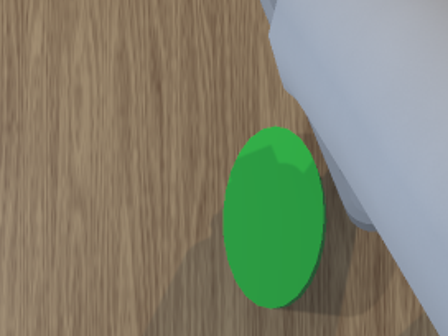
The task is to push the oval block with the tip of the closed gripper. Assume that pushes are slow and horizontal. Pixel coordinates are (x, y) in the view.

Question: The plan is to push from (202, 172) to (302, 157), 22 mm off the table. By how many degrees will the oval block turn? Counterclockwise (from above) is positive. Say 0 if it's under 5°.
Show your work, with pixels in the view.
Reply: In the view, it goes mostly right.
The center of mass is at (276, 218).
The push's line passes above the center of mass.
Pushing right, above the center of mass, turns it clockwise.
Answer: -40
